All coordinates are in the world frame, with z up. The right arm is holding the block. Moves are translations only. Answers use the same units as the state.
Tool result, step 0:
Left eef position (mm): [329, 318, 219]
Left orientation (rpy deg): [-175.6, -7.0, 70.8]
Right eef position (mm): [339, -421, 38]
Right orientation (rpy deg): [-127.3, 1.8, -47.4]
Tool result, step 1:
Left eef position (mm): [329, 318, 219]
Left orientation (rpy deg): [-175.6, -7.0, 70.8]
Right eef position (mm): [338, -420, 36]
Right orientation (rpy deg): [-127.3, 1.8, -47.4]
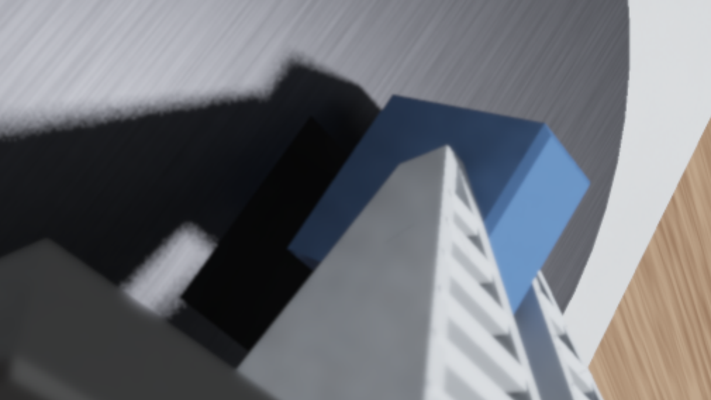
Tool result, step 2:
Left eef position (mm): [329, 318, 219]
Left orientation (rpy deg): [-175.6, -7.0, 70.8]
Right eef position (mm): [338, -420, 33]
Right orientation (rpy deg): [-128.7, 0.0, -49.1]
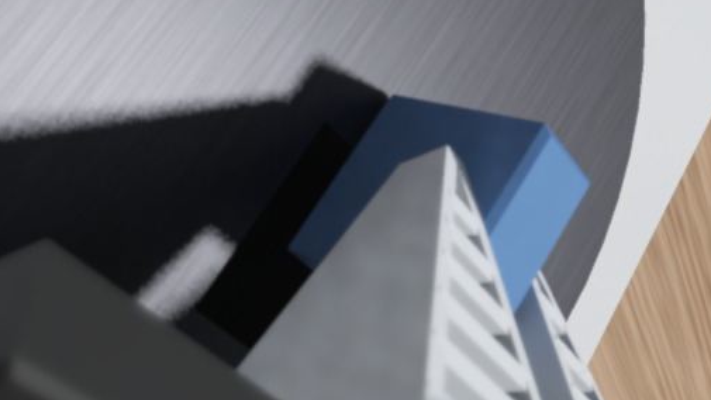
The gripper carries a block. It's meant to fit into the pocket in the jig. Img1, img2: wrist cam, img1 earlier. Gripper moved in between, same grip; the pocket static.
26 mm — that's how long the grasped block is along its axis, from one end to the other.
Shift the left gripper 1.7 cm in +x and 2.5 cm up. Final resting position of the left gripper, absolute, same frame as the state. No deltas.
[346, 318, 244]

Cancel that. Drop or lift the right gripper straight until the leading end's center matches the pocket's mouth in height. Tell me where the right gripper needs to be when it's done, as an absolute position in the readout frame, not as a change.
[338, -420, 33]
